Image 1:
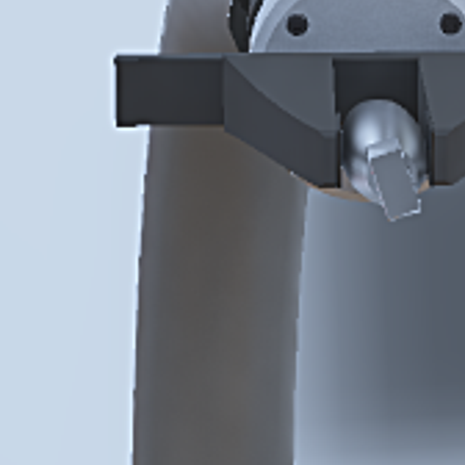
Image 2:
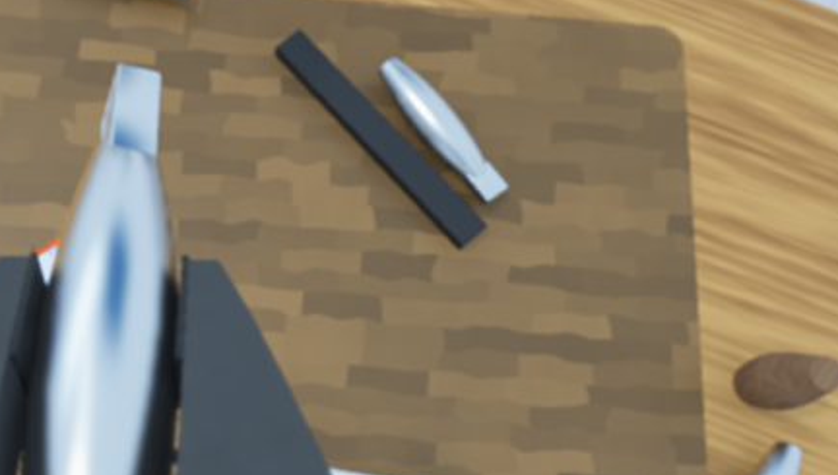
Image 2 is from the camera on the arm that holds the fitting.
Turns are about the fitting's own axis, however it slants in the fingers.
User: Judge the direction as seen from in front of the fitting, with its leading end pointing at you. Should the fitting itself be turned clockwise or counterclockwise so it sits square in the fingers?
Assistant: clockwise
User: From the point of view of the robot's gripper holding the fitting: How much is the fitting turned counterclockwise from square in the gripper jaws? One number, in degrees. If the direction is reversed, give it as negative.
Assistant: -18
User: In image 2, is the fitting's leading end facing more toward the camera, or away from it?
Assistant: away
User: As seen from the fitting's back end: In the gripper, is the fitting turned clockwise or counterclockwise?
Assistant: clockwise
